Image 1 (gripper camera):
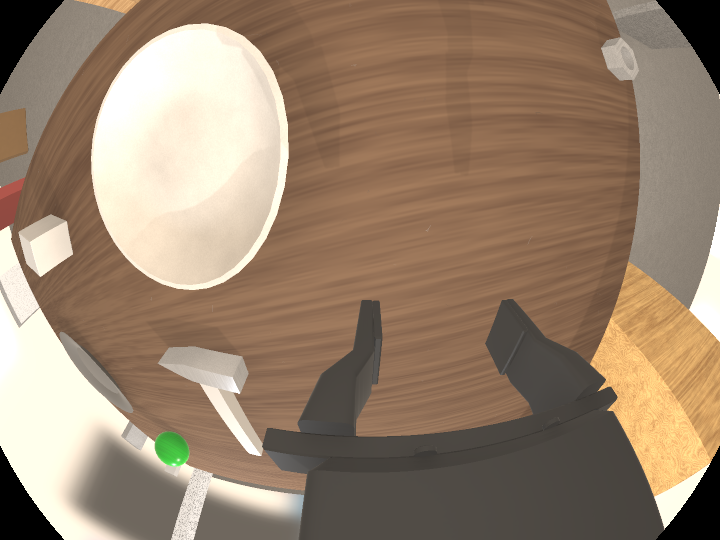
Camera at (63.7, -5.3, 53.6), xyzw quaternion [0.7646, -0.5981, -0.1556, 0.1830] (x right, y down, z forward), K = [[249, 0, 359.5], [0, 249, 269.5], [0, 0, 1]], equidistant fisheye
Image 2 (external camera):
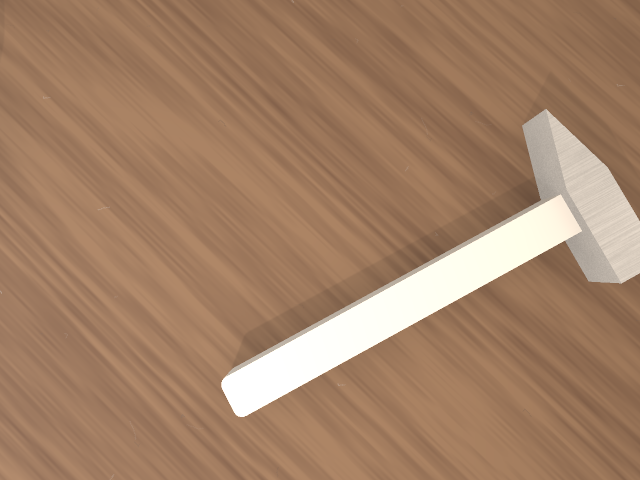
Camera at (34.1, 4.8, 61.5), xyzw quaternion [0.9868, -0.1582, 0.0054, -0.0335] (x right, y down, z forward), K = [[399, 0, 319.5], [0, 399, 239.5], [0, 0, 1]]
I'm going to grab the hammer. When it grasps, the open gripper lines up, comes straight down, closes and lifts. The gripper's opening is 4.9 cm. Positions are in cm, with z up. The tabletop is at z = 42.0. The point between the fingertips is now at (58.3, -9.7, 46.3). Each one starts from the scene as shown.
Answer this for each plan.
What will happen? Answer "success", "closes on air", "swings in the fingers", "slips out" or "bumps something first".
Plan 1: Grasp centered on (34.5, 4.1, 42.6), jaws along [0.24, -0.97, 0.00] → bumps something first
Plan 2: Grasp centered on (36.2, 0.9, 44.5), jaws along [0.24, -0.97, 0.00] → closes on air
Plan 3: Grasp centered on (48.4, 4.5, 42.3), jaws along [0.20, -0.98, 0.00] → bumps something first
